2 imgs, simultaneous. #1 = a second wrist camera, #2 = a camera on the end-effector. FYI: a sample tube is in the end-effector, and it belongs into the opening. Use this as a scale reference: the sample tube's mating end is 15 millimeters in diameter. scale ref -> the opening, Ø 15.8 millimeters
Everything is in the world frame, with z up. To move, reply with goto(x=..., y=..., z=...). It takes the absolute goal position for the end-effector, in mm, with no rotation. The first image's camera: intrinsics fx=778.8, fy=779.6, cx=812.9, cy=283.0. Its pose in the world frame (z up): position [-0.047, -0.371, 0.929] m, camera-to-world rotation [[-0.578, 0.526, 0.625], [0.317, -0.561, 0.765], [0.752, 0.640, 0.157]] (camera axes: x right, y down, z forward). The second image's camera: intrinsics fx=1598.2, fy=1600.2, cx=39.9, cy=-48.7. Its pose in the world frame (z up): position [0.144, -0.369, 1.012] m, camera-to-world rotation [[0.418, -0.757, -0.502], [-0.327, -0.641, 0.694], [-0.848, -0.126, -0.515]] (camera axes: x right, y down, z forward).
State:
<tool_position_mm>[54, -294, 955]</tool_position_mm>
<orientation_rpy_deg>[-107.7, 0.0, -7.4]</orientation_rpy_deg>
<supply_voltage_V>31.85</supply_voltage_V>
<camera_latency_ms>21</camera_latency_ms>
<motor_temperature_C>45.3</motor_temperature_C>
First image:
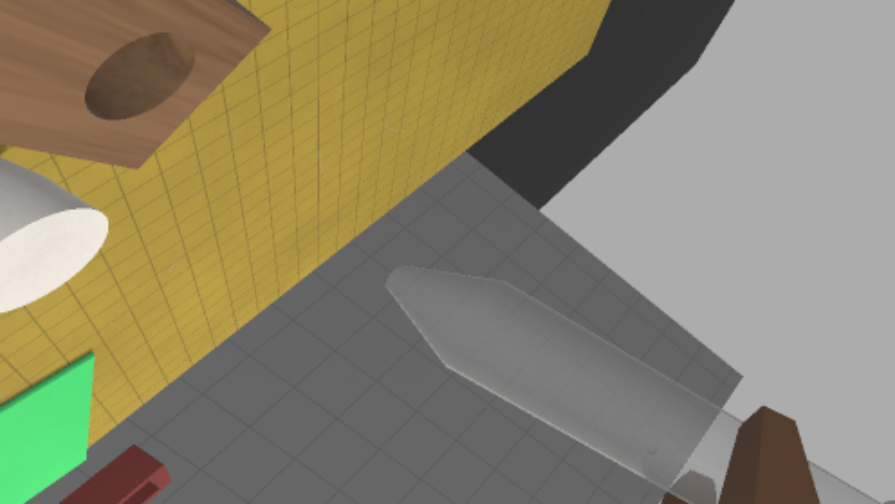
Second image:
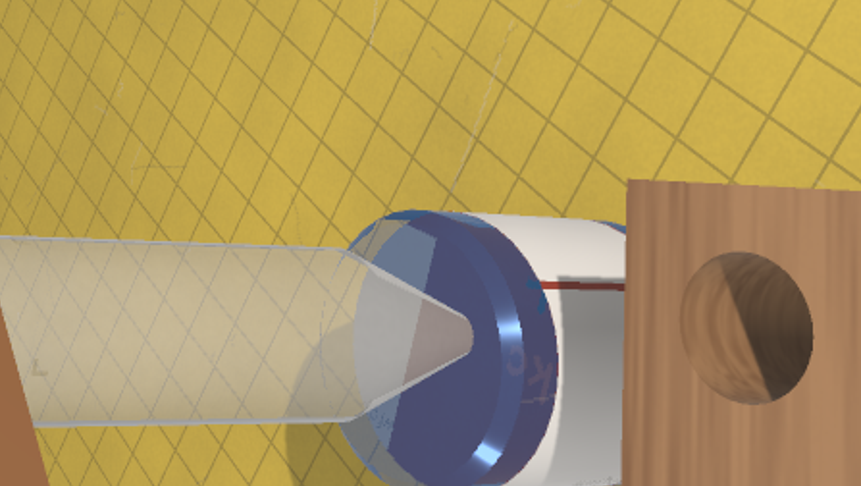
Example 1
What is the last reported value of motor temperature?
45.3 C
